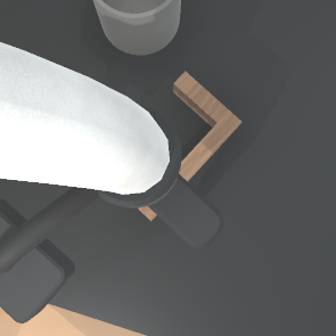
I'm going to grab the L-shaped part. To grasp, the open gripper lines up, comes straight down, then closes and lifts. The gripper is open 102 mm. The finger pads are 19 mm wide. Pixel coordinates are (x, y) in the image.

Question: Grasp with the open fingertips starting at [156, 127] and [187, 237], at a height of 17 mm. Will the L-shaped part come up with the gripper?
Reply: Yes
